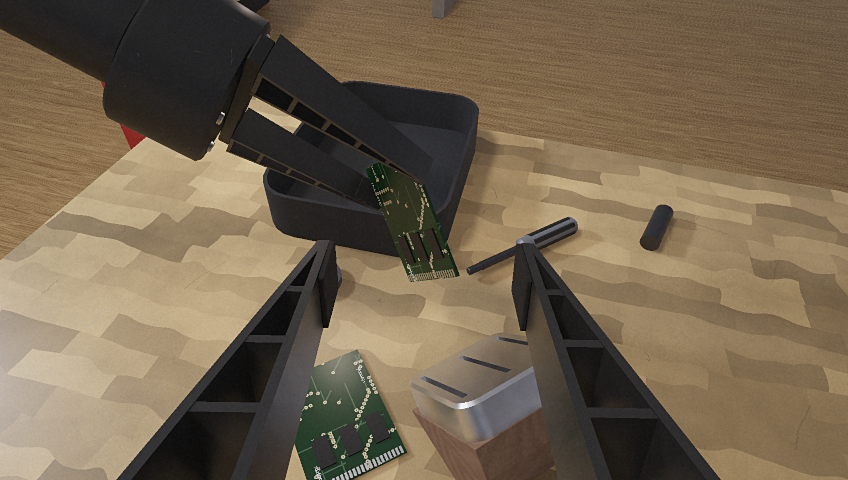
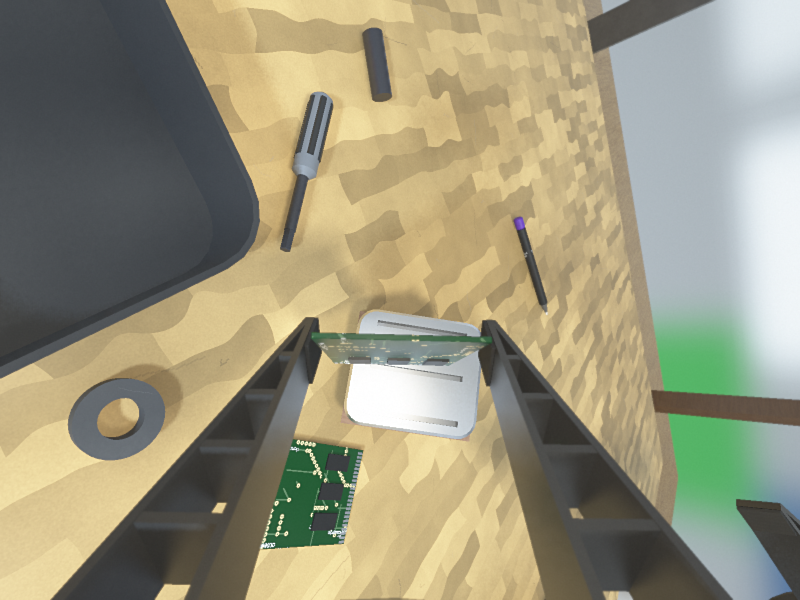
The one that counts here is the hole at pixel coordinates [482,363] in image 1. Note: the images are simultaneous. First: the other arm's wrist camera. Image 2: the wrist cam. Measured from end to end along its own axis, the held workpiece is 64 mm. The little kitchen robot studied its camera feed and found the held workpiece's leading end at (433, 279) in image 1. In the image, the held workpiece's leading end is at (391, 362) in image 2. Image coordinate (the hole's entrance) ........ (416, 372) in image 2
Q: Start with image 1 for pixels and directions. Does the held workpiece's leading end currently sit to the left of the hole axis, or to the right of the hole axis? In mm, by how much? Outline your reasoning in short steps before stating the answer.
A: Leading end at (433, 279), hole at (482, 363)
Gap along the axis ≈ 43.9 mm
Pushed straight in, it lands at (465, 360)
Its miss has a component of 15.2 px to the left
Scale that way ≈ 2.06 px/mm
Offset = 15.2 / 2.06 = 7.4 mm
So: Left, 7.4 mm

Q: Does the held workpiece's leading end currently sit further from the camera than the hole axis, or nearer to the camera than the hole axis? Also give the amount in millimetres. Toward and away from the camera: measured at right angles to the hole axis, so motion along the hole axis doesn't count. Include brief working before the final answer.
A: Leading end at (433, 279), hole at (482, 363)
Gap along the axis ≈ 43.9 mm
Pushed straight in, it lands at (465, 360)
Its miss has a component of 8.6 px further from the camera
Scale that way ≈ 0.66 px/mm
Offset = 8.6 / 0.66 = 13.0 mm
So: Further, 13.0 mm

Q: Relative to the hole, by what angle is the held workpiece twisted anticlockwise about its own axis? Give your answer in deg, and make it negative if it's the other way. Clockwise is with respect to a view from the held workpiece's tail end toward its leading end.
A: 7
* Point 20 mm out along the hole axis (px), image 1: (467, 324)
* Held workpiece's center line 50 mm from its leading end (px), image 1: (395, 184)
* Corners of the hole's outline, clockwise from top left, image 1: (457, 358), (462, 355), (511, 369), (506, 372)
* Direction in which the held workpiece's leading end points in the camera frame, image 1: [0.36, 0.93, 0.05]
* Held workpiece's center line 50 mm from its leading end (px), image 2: (399, 345)
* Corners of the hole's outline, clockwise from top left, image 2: (371, 362), (462, 376), (462, 382), (370, 368)
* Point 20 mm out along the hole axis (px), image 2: (421, 368)
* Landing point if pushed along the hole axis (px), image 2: (387, 371)
